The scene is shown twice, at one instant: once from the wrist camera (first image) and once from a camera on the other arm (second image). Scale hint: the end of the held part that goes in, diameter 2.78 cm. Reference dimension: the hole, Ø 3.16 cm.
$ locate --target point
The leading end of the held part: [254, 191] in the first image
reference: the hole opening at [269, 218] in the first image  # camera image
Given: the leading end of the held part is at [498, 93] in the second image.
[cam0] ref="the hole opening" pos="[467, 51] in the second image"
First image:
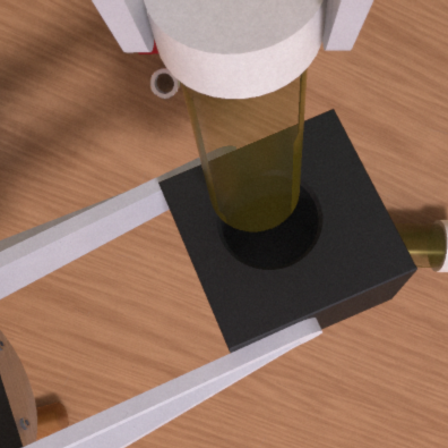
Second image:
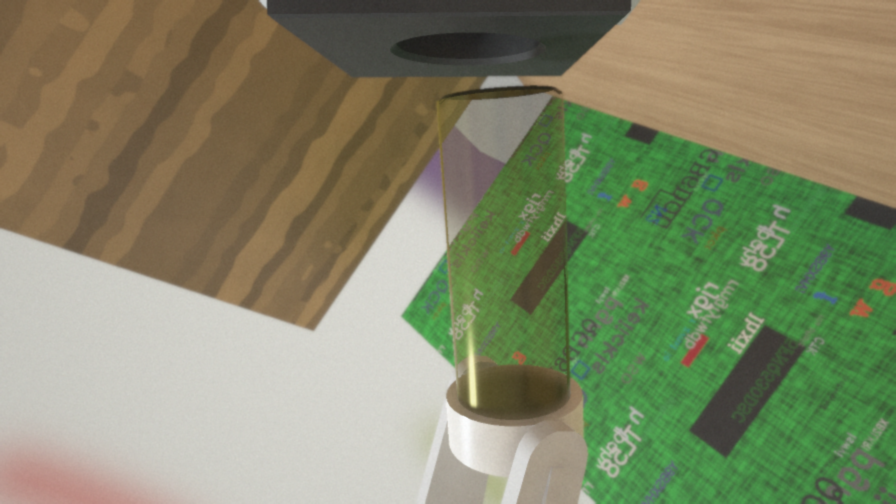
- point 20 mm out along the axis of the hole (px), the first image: [268, 194]
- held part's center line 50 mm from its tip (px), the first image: [245, 91]
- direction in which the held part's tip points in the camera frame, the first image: [0.08, 0.30, 0.95]
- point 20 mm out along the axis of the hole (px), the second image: [467, 143]
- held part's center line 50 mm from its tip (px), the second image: [509, 310]
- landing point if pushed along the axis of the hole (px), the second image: [499, 49]
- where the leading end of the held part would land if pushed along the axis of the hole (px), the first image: [255, 202]

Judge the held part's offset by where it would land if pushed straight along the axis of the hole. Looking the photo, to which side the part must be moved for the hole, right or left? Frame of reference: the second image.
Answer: Left

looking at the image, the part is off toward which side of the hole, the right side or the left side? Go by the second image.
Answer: the right side

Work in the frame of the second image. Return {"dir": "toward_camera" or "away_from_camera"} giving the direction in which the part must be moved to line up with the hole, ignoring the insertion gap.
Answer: {"dir": "away_from_camera"}

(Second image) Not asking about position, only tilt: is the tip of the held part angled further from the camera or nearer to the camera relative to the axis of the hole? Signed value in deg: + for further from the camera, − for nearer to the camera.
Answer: -1

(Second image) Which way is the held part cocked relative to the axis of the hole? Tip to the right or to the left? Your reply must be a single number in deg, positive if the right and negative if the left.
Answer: -4

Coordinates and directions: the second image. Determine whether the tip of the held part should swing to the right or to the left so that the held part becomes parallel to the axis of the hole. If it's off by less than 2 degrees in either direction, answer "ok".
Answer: right
